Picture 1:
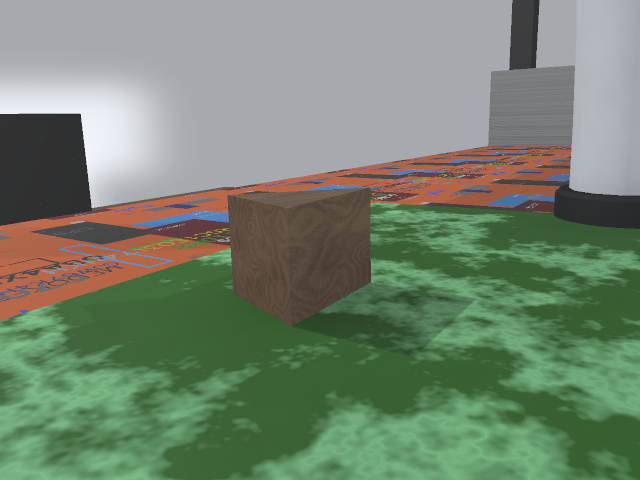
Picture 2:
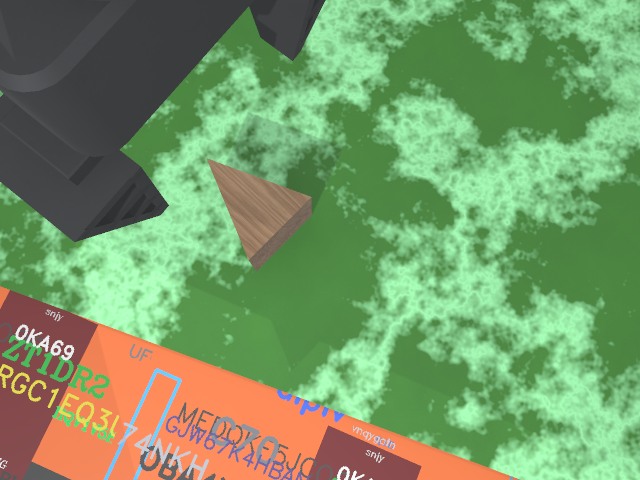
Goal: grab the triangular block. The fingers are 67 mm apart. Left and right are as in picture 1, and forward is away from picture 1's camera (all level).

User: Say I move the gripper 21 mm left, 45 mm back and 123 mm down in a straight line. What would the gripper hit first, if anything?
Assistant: Nothing
